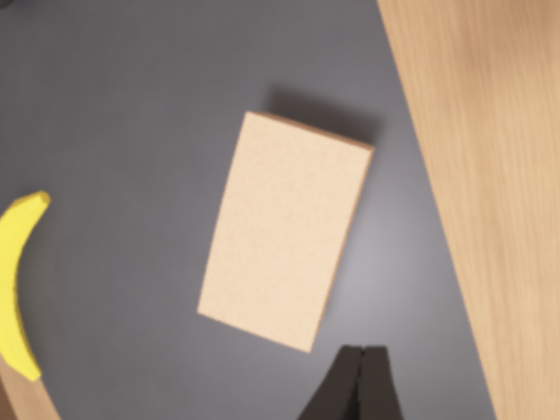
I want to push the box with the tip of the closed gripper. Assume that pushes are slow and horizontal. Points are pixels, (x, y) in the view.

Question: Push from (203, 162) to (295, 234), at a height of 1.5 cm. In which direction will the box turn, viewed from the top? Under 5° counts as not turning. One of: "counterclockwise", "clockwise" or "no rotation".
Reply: no rotation
